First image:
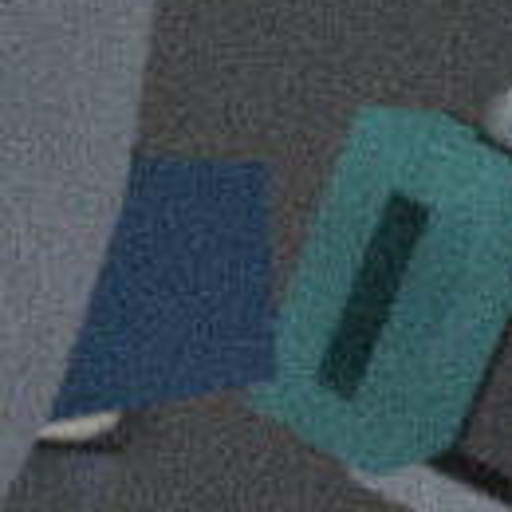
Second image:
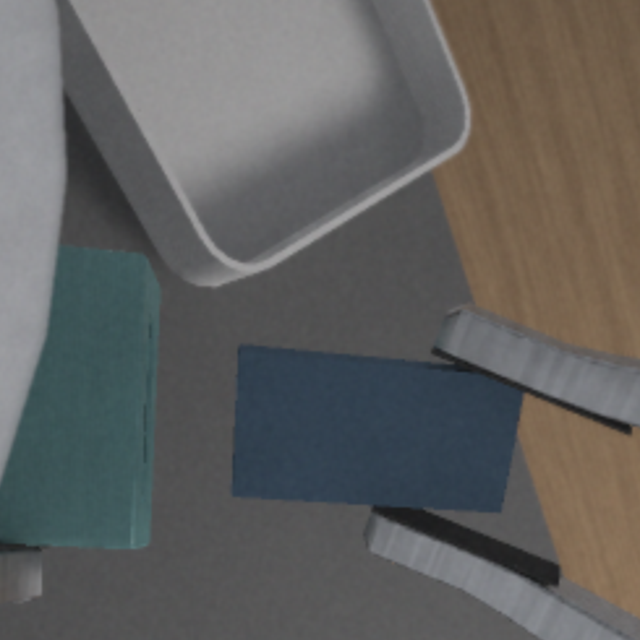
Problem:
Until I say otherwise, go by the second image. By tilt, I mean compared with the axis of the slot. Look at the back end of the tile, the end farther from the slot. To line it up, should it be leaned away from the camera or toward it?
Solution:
Toward it

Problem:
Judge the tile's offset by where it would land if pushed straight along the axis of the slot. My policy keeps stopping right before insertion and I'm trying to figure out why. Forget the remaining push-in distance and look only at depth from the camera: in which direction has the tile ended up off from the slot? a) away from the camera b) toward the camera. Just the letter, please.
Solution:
a

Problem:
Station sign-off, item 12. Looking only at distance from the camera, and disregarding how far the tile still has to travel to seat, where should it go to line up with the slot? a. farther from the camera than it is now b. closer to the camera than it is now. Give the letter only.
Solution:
b

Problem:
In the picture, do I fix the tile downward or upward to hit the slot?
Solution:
Fix it upward in the picture.

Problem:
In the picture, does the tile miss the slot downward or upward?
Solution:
It misses downward in the picture.
